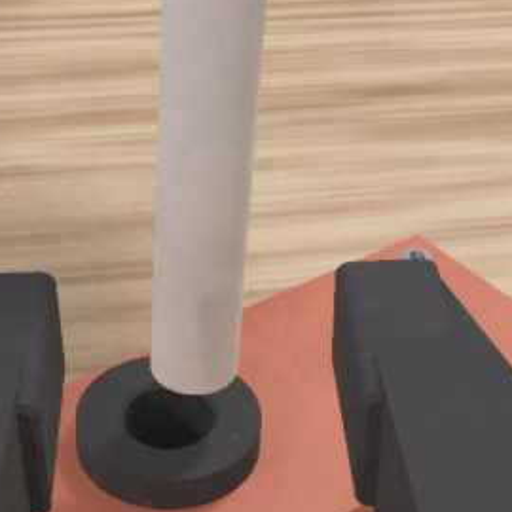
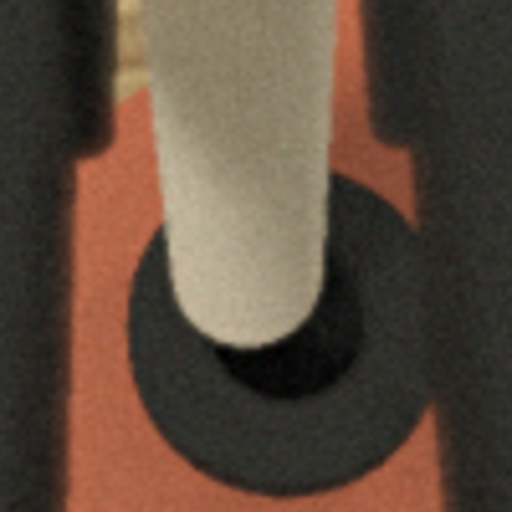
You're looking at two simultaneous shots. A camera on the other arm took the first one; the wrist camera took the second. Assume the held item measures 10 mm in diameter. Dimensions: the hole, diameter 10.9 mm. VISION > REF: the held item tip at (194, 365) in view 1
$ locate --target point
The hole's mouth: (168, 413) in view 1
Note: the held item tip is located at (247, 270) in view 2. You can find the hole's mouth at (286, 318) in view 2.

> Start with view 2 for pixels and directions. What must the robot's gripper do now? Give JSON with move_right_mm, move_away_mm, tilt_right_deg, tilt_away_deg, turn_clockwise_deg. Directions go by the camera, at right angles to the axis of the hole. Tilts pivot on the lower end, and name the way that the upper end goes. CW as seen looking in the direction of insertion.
{"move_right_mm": 2.9, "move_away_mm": -0.7, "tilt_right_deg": 1, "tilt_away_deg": 0, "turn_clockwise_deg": 0}

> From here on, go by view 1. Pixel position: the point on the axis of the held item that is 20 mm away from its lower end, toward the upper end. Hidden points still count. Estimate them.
(201, 221)

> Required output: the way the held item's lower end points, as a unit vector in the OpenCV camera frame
[-0.05, 0.81, 0.58]

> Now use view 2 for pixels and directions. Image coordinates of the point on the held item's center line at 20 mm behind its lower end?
(243, 174)

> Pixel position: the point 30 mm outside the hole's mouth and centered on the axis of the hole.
(298, 180)

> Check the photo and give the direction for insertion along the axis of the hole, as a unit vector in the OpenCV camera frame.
[-0.01, 0.50, 0.87]

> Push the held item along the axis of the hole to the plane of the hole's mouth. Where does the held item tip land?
(245, 305)

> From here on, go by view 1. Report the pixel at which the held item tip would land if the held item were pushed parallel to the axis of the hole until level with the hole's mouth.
(192, 419)

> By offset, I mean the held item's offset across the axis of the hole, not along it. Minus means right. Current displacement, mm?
-2.8 mm

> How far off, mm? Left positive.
-2.8 mm
